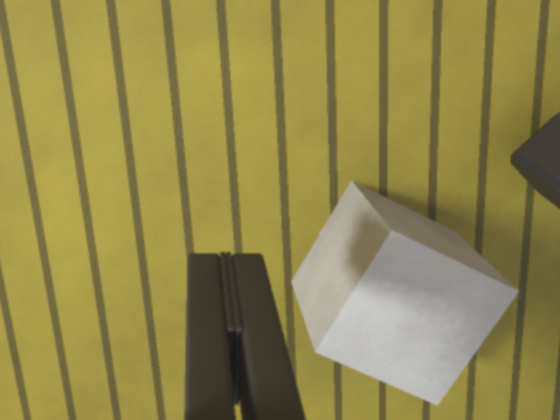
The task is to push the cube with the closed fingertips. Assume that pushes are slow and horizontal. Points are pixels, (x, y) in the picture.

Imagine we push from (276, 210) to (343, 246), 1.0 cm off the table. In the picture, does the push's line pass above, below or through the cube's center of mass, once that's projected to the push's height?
Through it

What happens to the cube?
It slides along with almost no turn.
